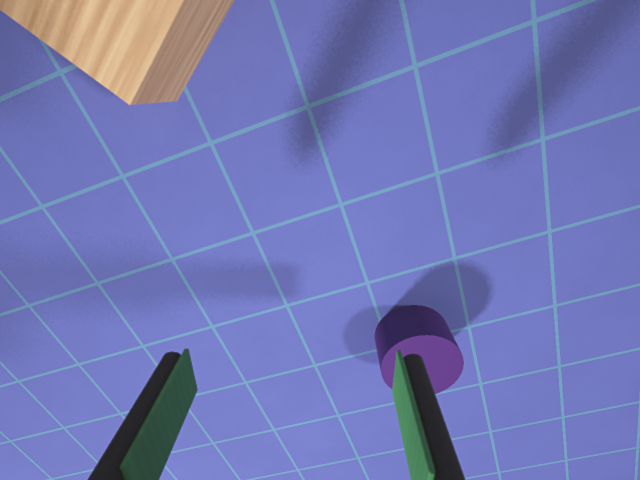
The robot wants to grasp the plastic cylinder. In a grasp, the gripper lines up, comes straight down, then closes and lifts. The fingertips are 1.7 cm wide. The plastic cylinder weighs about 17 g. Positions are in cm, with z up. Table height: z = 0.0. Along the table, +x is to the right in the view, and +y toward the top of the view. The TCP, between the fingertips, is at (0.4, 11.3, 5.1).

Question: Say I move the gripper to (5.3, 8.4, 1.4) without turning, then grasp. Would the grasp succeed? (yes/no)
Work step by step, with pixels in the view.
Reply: Open fingertips: (346, 354) and (486, 356)
Their height above the table: 1.4 cm
Way in: clear.
The fingers overlap it by 0.6 cm from their tips.
Width at the pads: 3.3 cm
Once gripped, the pads press on it head-on.
Weight: about 17 g
Center of mass: (416, 350), 0.0 cm horizontally from the middle of where it's gripped
The pads can hold that.
Answer: yes
